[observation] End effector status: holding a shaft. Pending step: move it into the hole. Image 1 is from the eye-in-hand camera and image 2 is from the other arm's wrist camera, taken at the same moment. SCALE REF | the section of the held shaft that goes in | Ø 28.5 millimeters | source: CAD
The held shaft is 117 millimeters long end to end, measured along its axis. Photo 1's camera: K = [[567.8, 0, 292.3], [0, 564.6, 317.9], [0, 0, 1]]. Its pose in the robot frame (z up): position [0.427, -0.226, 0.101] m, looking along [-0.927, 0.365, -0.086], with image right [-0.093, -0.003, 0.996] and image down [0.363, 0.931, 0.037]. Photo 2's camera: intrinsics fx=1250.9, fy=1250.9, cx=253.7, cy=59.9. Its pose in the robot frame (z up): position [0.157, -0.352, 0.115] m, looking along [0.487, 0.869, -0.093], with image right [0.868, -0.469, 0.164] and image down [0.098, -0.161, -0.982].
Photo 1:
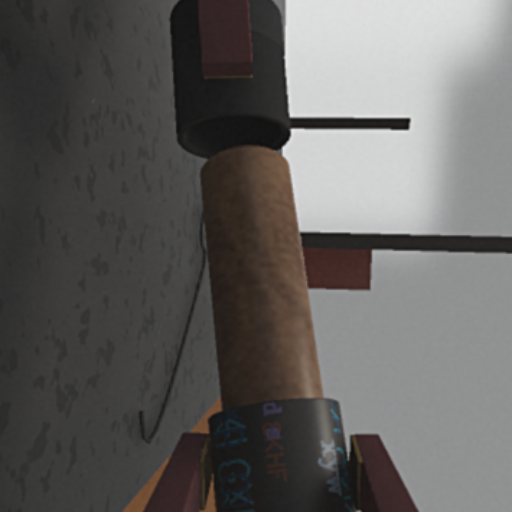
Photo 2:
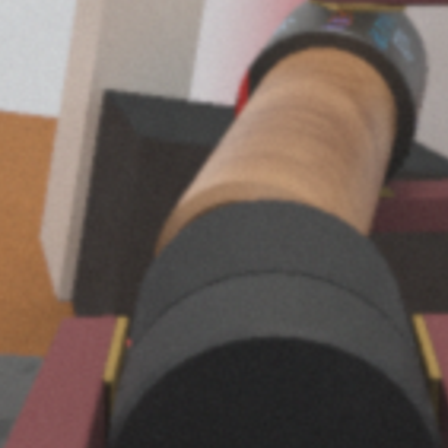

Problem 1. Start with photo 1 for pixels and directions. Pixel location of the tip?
x=244, y=167
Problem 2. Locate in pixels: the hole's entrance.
x=234, y=139
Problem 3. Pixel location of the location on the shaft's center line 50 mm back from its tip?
x=262, y=316
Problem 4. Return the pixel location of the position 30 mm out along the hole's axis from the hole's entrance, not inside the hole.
x=241, y=232
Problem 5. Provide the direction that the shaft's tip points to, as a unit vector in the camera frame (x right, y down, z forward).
[-0.13, -0.95, 0.29]
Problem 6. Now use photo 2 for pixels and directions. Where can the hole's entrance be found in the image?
x=269, y=324
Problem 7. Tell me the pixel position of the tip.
x=249, y=281
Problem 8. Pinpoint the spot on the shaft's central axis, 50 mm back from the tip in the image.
x=303, y=163
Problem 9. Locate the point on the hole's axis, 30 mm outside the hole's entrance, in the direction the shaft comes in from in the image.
x=266, y=243
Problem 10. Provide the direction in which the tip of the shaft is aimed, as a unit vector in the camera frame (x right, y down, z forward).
[-0.19, 0.25, -0.95]
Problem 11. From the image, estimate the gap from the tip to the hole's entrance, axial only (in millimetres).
8.4 mm
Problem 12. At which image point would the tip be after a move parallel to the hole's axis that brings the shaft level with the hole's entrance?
x=249, y=306
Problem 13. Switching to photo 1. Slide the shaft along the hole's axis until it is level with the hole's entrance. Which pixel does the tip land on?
x=242, y=142
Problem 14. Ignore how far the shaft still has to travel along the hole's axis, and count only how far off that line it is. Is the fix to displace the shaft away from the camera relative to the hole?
No
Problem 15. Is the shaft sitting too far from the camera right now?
Yes
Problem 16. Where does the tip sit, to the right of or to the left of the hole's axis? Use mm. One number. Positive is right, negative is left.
2.6
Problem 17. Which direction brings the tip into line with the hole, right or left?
left
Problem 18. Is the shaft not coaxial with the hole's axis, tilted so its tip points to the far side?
yes
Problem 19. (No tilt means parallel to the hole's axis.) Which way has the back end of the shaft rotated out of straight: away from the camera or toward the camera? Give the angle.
Toward the camera, 11°
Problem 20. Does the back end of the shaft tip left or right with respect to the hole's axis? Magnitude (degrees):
right, 2 degrees
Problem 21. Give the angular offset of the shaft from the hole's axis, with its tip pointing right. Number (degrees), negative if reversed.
-2
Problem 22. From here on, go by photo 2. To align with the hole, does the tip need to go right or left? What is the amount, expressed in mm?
right, 2.7 mm
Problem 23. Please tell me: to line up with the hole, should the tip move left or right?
right
